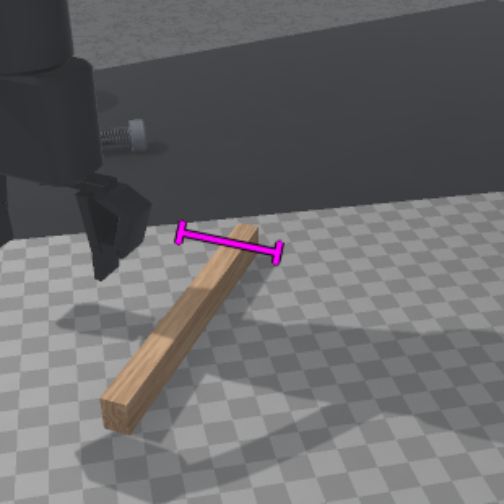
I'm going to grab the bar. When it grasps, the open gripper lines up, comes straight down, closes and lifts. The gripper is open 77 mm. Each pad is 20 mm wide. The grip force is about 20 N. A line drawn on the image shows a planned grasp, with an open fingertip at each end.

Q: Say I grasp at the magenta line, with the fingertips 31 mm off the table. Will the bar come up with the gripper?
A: No
